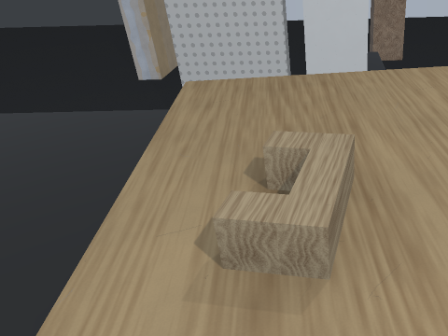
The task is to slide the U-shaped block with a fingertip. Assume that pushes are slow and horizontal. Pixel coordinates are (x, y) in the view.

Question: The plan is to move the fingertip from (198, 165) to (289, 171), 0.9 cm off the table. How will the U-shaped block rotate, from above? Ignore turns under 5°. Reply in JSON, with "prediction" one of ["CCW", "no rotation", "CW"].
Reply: {"prediction": "CW"}
